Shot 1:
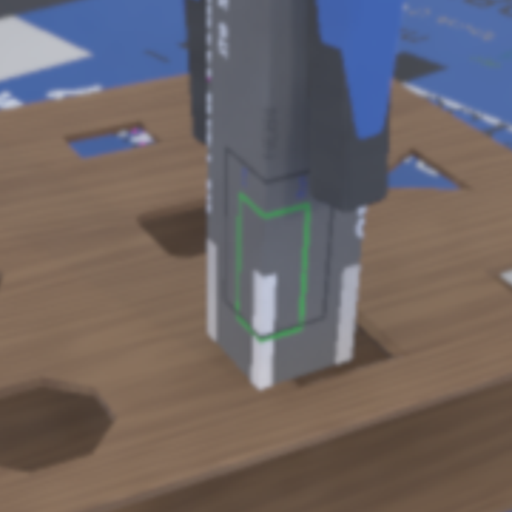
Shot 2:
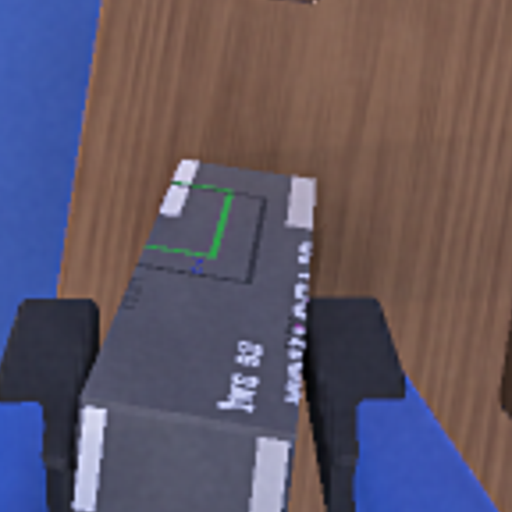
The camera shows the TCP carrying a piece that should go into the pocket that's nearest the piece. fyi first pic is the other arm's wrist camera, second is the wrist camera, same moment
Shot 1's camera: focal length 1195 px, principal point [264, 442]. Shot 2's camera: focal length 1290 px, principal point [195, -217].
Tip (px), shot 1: [278, 348]
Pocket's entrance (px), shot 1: [319, 339]
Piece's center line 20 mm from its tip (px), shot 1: [283, 224]
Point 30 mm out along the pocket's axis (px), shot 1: [326, 143]
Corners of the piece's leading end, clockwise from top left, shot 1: [211, 335], [295, 310], [346, 360], [260, 389]
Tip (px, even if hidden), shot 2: [240, 234]
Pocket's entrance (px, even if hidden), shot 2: [230, 292]
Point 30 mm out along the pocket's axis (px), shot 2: [220, 430]
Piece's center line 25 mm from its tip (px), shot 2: [218, 330]
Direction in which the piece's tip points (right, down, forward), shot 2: [0.12, 0.00, 0.99]
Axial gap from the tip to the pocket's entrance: 0.6 mm
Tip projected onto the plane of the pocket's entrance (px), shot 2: [241, 232]
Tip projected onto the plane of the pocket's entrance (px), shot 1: [278, 351]
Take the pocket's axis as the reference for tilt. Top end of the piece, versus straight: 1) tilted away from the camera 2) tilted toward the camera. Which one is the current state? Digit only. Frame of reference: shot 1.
2
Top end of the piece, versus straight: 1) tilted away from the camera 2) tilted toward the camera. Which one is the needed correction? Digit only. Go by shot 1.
1
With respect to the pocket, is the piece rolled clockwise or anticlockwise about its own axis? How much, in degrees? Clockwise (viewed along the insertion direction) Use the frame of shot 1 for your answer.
Anticlockwise, 2°
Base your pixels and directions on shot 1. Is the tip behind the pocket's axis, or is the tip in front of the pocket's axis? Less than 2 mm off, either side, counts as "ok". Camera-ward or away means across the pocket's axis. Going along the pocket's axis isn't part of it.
In front
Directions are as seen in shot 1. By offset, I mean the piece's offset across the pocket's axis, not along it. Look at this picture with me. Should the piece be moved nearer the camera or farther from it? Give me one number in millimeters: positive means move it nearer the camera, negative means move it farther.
-3.3 mm
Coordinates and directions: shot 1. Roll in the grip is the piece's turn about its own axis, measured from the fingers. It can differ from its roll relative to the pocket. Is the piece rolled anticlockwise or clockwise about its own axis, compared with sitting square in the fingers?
Clockwise
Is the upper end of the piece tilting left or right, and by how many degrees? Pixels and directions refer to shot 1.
Right, 2 degrees
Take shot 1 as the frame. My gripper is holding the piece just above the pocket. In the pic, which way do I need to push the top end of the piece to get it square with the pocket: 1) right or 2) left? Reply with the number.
2
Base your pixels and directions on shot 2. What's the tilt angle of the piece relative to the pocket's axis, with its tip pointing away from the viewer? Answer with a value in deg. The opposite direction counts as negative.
0
